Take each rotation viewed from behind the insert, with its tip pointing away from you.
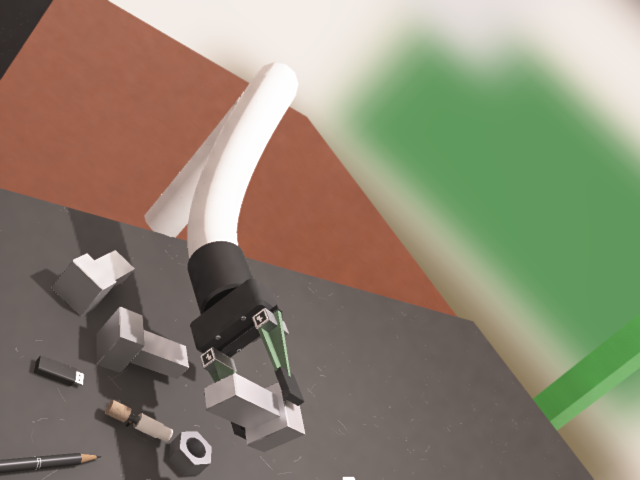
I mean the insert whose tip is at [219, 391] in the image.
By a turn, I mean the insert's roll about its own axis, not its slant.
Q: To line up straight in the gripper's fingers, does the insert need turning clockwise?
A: yes
